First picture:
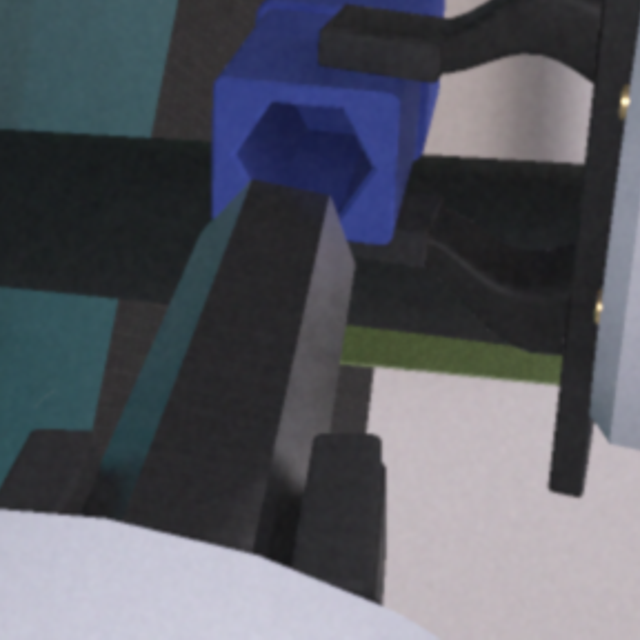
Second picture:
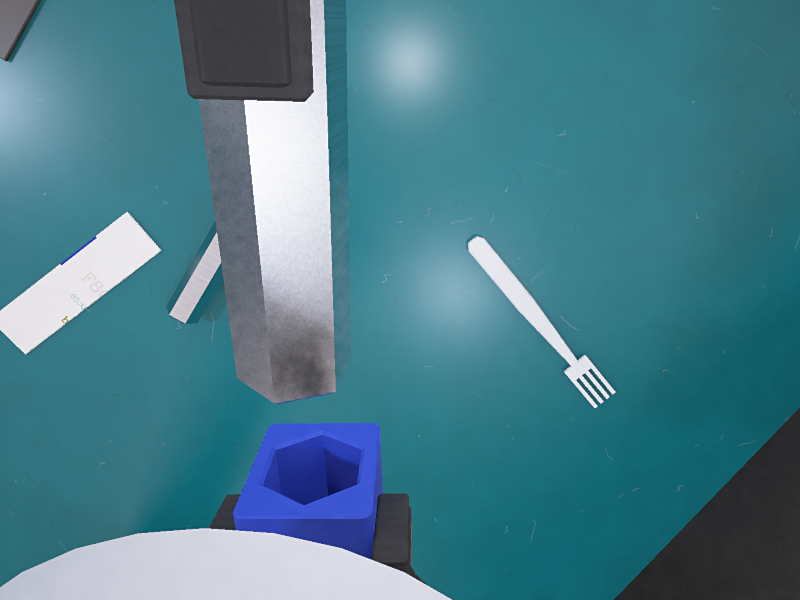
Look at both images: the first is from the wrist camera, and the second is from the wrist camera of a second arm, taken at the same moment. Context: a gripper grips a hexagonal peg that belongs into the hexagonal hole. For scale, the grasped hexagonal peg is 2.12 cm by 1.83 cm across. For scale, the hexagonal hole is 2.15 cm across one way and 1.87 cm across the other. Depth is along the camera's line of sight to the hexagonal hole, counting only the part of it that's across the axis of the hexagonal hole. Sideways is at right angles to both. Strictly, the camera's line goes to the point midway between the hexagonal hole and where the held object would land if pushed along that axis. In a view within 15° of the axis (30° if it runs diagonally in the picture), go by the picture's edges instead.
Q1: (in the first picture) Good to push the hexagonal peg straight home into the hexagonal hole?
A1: No. Tilt the hexagonal peg's back end 3.8° to the left and 5.0° away from the viewer, pivoting on its tip. Twist it 8.6° anticlockwise, as seen from its back end. Move the hexagonal peg 1.8 mm to the left and 0.5 mm toward the viewer. Then push it straight in.
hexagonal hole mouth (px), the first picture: (303, 162)
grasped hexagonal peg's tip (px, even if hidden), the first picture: (279, 243)
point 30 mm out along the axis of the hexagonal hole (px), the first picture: (255, 265)
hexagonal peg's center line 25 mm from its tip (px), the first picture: (250, 344)
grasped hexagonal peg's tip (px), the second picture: (296, 373)
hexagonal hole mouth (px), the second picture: (313, 463)
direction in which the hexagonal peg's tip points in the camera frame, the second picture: [-0.03, 0.88, 0.47]
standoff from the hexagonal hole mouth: 22.3 mm
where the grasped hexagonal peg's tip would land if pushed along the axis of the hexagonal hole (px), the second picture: (307, 468)
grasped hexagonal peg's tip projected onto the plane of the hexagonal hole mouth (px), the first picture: (312, 170)
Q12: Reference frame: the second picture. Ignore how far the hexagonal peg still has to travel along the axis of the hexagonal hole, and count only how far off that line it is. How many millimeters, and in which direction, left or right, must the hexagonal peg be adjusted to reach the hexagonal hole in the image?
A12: 1.4 mm, right
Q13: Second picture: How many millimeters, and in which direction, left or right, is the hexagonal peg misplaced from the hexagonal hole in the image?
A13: 1.4 mm, left
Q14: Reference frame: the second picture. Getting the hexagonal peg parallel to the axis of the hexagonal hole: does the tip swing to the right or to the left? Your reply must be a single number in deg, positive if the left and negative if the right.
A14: -2.0
